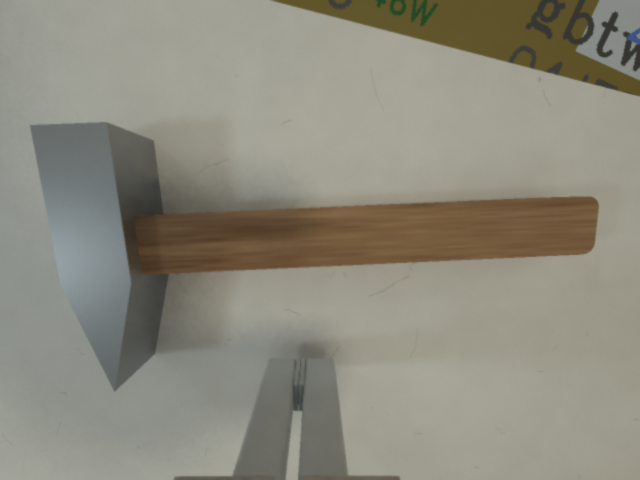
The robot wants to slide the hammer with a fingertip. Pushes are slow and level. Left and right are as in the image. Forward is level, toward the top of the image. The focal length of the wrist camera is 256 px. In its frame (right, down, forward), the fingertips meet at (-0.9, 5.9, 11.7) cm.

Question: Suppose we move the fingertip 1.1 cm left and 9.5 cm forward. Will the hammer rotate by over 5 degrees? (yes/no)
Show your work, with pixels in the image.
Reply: The push goes from (301, 369) to (271, 153).
In the image, it goes mostly up.
The center of mass is at (143, 236). Projected to the push's height, it's at (147, 235).
The push's line passes right of the center of mass.
Pushing up, right of the center of mass, turns it counterclockwise.
Answer: yes

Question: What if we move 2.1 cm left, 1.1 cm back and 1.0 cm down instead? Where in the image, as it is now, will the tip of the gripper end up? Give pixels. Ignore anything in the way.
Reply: (261, 378)
